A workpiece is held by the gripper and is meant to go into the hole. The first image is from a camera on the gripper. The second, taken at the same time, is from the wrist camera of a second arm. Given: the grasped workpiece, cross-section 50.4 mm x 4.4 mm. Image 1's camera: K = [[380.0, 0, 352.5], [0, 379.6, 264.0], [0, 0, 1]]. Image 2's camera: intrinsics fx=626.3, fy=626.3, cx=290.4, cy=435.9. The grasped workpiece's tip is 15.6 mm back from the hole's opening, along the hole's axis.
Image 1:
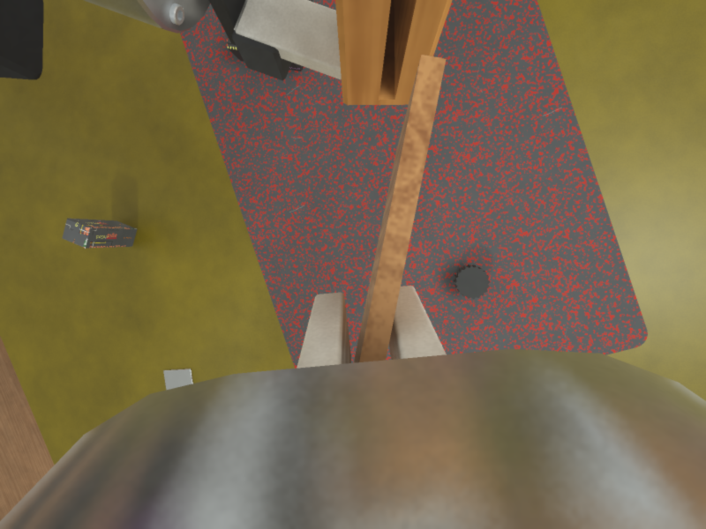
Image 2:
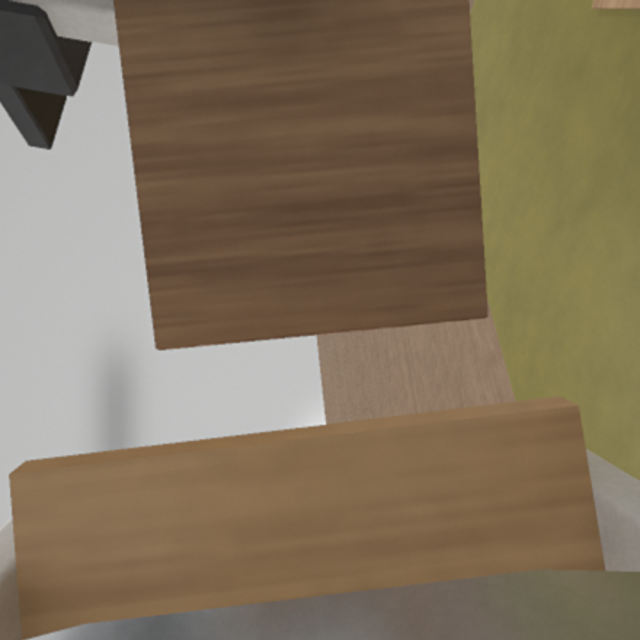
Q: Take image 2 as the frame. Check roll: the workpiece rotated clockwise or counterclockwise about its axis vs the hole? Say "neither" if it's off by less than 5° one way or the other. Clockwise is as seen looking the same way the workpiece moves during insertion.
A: neither

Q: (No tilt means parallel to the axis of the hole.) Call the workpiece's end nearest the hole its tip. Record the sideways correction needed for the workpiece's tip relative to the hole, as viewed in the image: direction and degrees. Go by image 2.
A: Right, 2°

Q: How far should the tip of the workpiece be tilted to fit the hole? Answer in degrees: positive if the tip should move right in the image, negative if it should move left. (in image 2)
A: +2°

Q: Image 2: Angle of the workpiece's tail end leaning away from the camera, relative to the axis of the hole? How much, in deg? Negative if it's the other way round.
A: -12

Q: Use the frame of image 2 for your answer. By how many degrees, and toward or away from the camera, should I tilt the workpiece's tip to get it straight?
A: 12 degrees, toward the camera.

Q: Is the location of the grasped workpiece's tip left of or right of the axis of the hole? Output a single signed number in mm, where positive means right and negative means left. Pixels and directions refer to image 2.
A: 1.2

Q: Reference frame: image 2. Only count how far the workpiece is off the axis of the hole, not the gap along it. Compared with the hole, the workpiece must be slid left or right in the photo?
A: Left

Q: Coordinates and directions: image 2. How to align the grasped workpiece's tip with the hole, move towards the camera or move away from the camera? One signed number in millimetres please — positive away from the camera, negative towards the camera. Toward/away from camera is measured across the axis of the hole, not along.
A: -4.8

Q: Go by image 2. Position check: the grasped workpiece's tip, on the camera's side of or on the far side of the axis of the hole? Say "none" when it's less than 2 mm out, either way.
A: far side
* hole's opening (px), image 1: (395, 49)
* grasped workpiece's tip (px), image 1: (414, 115)
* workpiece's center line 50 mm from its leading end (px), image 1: (374, 317)
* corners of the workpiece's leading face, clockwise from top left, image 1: (421, 53), (446, 58), (411, 150), (396, 148)
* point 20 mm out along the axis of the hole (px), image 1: (396, 131)
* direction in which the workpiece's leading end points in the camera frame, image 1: [0.20, -0.98, 0.02]
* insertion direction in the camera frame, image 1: [0.00, -1.00, 0.04]
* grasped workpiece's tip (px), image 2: (321, 334)
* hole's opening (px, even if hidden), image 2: (325, 432)
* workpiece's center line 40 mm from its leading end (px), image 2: (296, 59)
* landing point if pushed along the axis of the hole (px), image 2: (334, 434)
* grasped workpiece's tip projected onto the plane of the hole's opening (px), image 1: (414, 52)

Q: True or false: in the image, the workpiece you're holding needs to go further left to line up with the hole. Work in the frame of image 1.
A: True
